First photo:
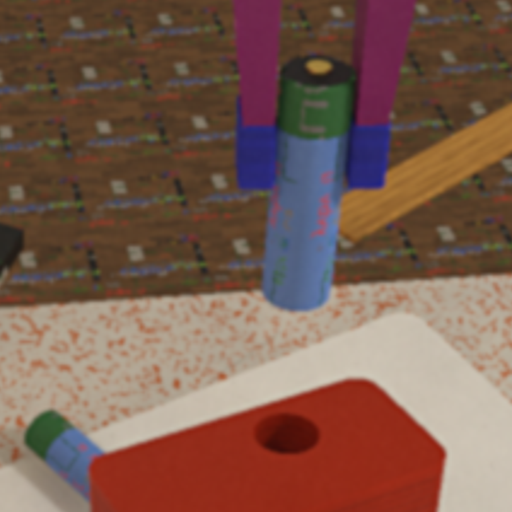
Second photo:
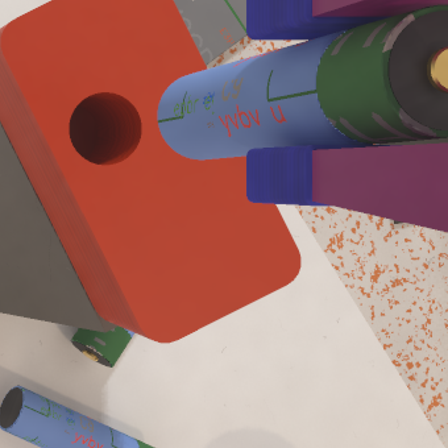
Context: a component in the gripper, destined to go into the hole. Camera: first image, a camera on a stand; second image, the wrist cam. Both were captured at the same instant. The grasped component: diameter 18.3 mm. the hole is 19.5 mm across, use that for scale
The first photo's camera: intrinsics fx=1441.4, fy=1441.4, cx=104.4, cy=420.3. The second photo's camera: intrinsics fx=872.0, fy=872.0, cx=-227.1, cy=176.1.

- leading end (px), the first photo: (295, 293)
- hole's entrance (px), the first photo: (286, 433)
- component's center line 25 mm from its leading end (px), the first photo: (303, 213)
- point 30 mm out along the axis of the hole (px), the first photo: (292, 348)
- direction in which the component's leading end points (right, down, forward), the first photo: [0.00, 0.77, 0.63]
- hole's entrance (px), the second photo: (105, 128)
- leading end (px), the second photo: (199, 116)
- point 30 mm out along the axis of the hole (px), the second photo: (154, 121)
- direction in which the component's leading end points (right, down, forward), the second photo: [-0.03, 0.03, 1.00]
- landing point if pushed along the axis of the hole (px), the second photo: (109, 129)
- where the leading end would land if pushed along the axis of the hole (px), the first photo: (286, 435)
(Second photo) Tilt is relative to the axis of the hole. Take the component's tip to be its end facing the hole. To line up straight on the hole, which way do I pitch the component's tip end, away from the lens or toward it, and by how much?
Away from the lens, 2°
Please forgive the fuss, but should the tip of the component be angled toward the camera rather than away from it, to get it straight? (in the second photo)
No
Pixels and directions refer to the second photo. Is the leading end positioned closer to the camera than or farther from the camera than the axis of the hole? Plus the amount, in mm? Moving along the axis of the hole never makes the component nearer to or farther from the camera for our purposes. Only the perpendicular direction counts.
1.1 mm farther
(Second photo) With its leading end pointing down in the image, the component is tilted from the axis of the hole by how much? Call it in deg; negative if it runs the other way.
1
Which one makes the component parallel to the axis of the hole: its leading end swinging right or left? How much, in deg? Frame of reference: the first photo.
2° right
